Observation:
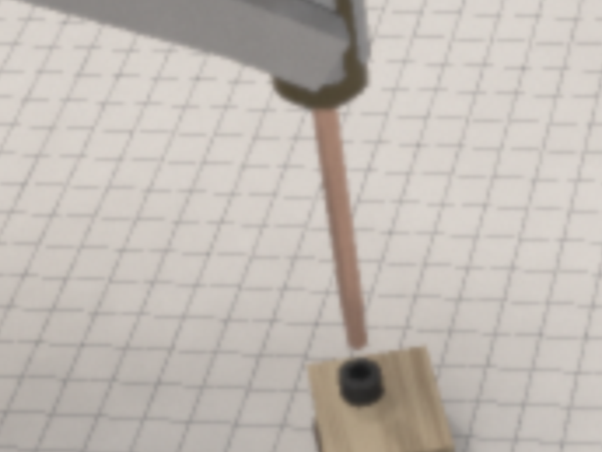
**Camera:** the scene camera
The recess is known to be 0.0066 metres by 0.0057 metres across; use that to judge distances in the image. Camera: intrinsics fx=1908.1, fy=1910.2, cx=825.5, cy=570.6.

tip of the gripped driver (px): (357, 343)
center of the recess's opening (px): (359, 372)
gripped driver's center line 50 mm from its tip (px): (335, 187)
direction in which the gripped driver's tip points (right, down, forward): [-0.09, 0.62, 0.78]
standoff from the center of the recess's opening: 9 mm
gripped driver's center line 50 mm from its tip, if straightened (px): (335, 187)
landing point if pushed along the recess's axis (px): (361, 369)

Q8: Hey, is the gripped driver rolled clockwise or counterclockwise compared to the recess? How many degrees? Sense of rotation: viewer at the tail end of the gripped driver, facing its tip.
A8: Can't tell exactly from this view: somewhere between 32° clockwise and 18° counterclockwise. I'd look again from closer, or from another side.

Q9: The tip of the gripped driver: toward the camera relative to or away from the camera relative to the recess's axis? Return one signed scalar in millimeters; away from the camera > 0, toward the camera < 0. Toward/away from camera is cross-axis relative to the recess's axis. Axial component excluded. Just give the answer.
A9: 1

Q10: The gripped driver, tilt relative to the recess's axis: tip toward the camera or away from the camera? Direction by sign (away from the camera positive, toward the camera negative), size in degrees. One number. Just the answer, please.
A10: 0
